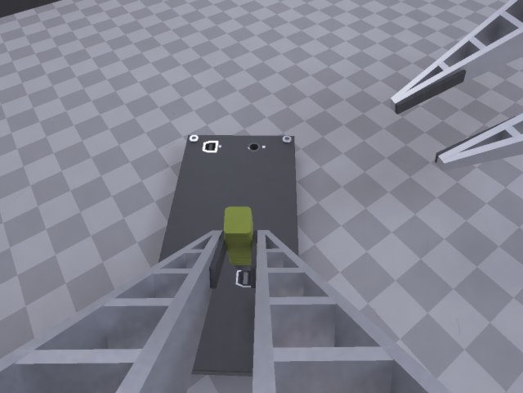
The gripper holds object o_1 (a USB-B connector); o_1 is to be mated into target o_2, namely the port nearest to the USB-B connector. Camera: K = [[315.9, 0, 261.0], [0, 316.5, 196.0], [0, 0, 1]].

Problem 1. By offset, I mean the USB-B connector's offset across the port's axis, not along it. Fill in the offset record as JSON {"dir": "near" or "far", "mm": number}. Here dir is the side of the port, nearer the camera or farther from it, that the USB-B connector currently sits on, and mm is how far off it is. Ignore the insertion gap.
{"dir": "far", "mm": 2}
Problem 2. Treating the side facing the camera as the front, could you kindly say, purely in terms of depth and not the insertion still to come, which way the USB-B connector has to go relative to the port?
Toward the front
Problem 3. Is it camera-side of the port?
No.
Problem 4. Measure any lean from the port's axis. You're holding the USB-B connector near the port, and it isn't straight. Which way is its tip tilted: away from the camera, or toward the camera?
away
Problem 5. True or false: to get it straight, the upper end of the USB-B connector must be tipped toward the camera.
False
